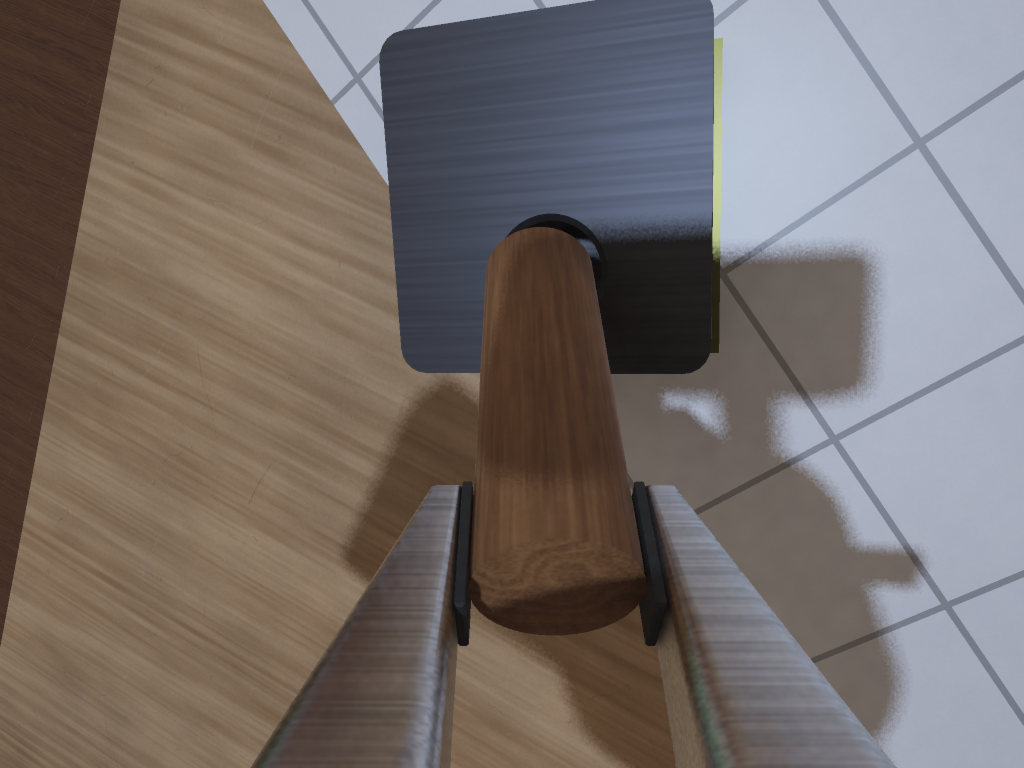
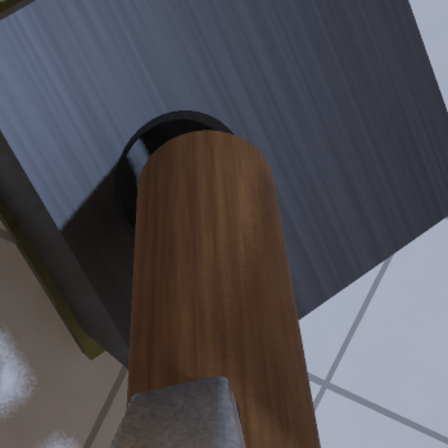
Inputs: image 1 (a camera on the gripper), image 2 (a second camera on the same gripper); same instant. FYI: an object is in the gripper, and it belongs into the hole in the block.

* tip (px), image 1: (539, 275)
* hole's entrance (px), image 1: (549, 272)
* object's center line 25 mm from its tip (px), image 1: (543, 357)
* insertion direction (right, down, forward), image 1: [0.28, -0.19, 0.94]
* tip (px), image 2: (205, 192)
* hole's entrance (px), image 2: (184, 186)
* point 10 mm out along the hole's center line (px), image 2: (210, 192)
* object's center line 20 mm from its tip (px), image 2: (210, 274)
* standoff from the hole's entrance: 8.5 mm
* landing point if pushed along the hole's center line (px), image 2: (183, 186)
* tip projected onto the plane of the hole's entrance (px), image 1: (549, 273)

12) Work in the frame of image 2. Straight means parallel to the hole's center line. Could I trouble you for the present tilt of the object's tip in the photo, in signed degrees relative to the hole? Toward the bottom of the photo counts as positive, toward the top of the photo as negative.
-30.6°

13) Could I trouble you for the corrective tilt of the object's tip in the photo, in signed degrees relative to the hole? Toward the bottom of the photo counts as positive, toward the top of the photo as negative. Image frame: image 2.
+30.6°

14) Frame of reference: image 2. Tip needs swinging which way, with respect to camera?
Toward the camera.

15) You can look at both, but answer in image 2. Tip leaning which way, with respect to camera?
Away from the camera.

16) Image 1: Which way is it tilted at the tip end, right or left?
left

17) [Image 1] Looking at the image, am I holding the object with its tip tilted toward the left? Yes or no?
Yes

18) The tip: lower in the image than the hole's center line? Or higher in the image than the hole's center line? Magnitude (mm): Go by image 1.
lower, 0.1 mm
